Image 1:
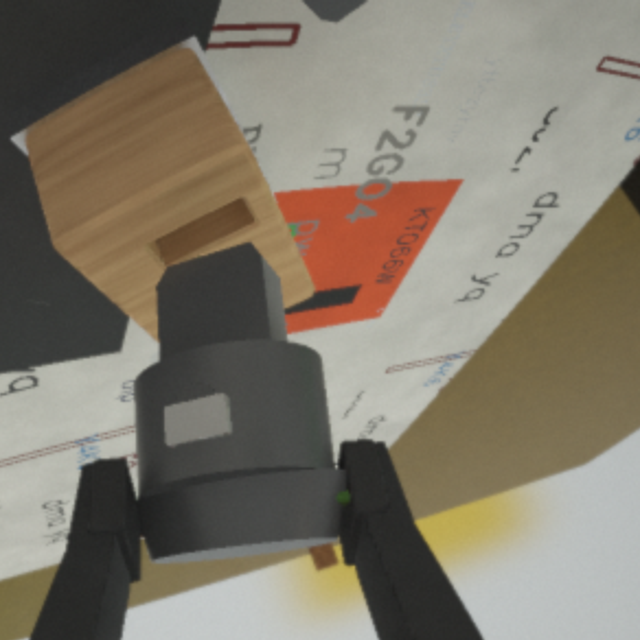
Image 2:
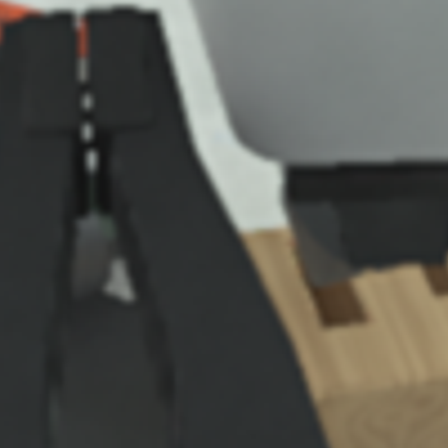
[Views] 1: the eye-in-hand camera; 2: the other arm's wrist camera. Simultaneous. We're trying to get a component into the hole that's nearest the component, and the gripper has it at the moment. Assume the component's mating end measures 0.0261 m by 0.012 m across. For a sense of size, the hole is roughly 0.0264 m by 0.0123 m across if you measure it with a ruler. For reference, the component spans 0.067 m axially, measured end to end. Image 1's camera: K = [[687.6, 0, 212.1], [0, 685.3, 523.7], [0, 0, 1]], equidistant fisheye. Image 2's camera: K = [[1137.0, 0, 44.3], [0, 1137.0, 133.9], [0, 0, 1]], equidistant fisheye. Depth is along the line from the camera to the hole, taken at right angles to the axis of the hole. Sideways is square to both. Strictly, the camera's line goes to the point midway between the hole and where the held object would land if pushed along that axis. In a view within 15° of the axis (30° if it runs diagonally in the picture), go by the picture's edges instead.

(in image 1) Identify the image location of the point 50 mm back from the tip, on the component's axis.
[233, 469]

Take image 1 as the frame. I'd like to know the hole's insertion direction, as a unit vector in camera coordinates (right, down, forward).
[-0.32, -0.92, 0.25]

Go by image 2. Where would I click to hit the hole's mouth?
[329, 281]

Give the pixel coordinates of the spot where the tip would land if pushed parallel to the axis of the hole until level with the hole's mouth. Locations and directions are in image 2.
[299, 281]

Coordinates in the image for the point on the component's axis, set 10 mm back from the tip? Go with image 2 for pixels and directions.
[327, 221]

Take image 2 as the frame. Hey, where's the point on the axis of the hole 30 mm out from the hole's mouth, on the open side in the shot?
[361, 197]

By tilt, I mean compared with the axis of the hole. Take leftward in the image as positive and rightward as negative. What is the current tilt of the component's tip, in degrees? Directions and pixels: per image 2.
8.6°

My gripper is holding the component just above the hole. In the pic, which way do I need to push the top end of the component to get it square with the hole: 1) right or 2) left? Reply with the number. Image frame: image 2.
2

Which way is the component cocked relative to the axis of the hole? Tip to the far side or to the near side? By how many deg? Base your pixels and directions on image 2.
Far side, 12.9°

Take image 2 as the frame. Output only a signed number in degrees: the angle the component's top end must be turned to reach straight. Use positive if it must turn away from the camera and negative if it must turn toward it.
12.9

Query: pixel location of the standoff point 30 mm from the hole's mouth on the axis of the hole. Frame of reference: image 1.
[243, 328]

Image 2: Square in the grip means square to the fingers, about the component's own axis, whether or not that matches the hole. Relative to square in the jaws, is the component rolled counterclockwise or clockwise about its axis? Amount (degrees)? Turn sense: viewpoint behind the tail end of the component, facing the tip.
Counterclockwise, 23.1°

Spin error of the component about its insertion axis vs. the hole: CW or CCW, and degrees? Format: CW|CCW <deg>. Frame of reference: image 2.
CCW 6.2

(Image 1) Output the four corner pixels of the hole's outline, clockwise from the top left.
[147, 246], [243, 199], [256, 224], [166, 268]

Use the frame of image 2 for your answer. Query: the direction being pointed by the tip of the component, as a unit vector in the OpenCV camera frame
[-0.10, 0.51, 0.85]

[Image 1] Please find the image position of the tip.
[216, 263]

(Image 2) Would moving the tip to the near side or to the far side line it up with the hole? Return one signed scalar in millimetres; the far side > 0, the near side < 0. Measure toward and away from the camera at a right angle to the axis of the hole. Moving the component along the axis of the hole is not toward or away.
+3.5

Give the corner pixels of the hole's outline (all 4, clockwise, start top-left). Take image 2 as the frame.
[290, 243], [334, 238], [370, 320], [323, 327]

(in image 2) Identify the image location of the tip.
[314, 240]

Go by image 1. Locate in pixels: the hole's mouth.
[203, 234]

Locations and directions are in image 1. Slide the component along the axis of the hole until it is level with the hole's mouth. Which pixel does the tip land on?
[196, 217]
